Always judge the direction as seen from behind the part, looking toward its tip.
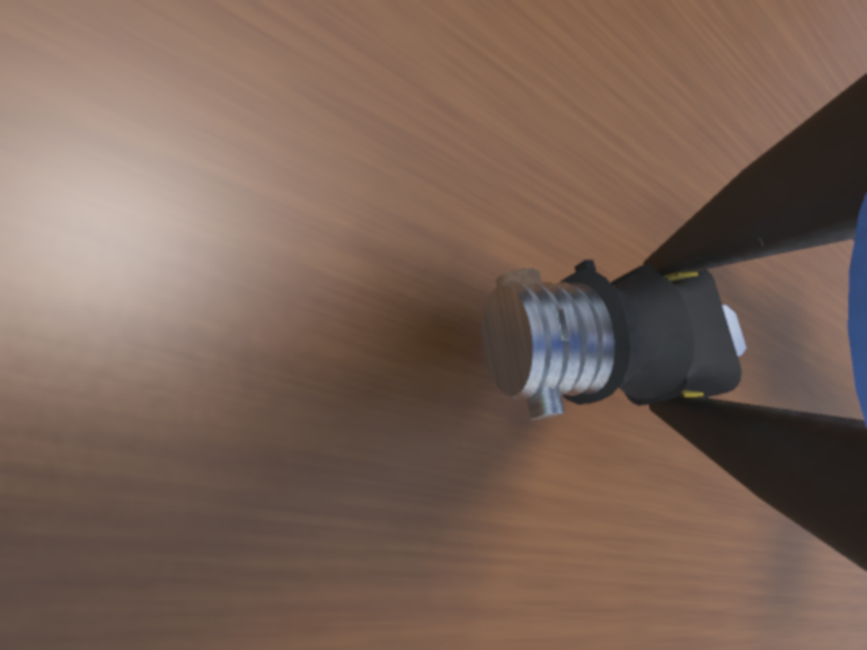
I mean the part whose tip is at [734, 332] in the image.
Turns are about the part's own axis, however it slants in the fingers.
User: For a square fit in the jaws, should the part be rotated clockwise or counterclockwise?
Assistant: Clockwise

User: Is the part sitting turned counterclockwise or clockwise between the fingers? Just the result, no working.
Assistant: Counterclockwise
